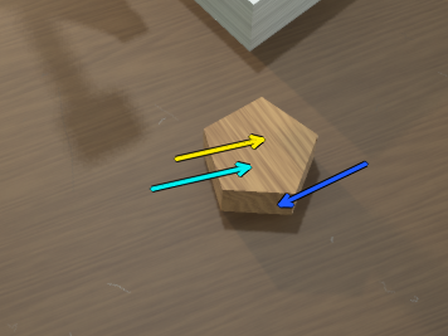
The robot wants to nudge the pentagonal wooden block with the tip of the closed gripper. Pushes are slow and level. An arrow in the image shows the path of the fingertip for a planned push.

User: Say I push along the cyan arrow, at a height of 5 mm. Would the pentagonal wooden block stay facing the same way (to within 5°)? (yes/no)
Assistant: yes
